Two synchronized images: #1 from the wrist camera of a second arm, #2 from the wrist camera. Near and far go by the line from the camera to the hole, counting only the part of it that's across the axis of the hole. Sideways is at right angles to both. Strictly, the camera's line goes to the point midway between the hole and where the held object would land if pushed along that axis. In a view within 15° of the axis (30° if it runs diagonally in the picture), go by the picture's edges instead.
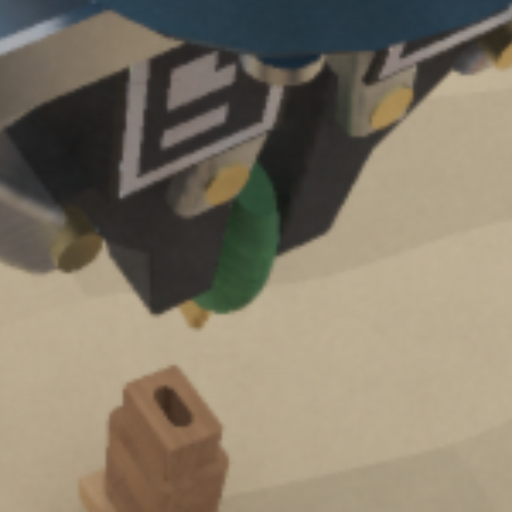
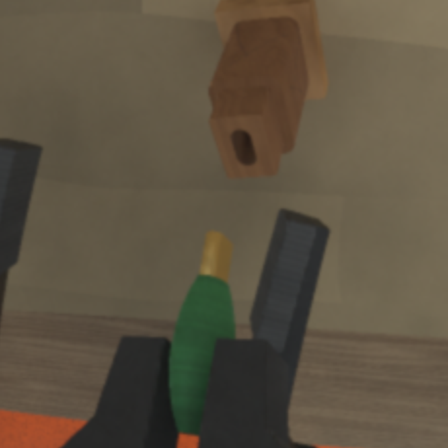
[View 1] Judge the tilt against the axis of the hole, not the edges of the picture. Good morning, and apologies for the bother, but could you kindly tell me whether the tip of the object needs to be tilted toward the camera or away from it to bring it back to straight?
Toward

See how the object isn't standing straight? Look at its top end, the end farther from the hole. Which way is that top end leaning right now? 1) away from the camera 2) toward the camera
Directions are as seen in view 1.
2

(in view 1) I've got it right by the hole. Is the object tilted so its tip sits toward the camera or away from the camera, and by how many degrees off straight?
Tip away from the camera, 20°

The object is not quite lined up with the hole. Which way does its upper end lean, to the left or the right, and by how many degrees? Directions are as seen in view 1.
To the right, 8°
